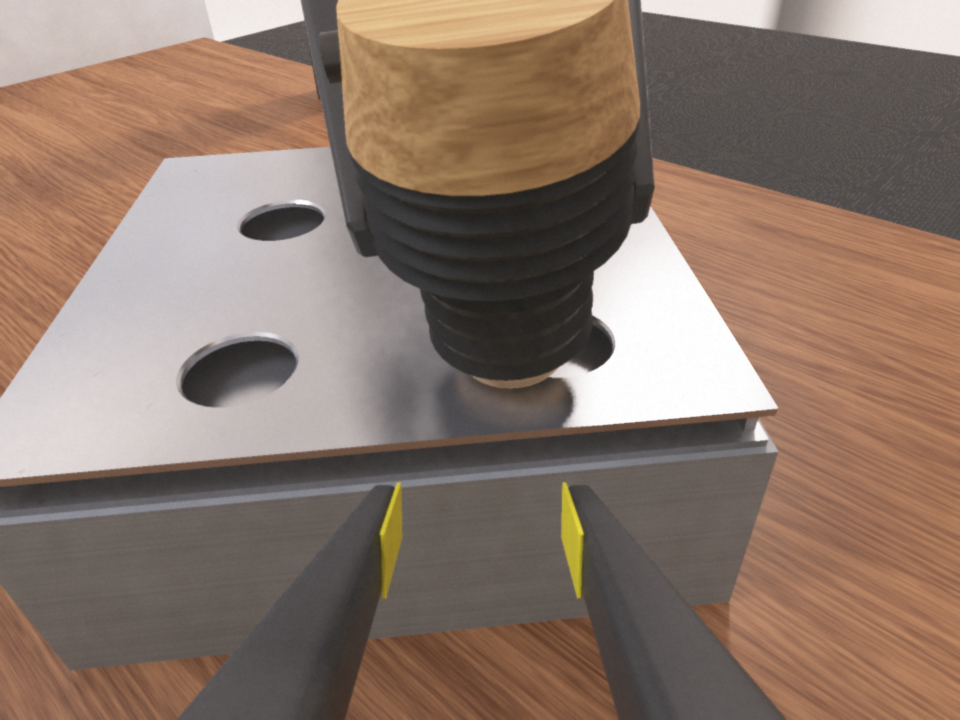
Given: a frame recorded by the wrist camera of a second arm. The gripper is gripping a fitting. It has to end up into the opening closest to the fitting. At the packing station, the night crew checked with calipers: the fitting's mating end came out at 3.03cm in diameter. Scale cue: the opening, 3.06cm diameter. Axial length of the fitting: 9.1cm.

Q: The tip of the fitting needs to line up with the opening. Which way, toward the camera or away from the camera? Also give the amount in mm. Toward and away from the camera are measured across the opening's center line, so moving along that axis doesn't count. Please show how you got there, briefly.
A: Tip at [512, 347], opening at [557, 340]
Gap along the axis ≈ 2.4 mm
Pushed straight in, it lands at [512, 354]
Its miss has a component of 14.9 px toward the camera
Scale that way ≈ 2.23 px/mm
Offset = 14.9 / 2.23 = 6.7 mm
Answer: Away, 6.7 mm
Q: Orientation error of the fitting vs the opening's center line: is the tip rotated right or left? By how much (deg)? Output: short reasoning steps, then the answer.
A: Tip at [512, 347]
50 mm back along its center line: [497, 187]
If it were straight, that would be at [510, 170]
The difference has a component of 11.5 px left
At about 4.54 px/mm, that's 11.5 / 4.54 = 2.5 mm
Its top leans asin(2.5 / 50) = 3° that way, so its tip points right
Answer: Right, 3°
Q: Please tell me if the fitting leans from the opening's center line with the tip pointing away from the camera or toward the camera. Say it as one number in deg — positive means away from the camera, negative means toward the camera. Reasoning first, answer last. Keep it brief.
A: If it were straight, the fitting would be seen about 52° from end-on
It's seen about 44° from end-on
Its top leans 52 - 44 = 8° toward the camera, so its tip points away from the camera
Answer: 8
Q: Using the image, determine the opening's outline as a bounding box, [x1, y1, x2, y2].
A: [502, 308, 612, 375]
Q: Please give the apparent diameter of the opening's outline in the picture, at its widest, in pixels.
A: 111 px
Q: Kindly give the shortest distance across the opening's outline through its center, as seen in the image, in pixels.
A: 66 px
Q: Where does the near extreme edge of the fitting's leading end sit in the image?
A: [511, 388]
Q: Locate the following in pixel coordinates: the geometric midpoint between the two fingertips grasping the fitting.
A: [501, 227]
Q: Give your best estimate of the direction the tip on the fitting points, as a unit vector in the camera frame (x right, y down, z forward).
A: [0.10, 0.68, 0.73]
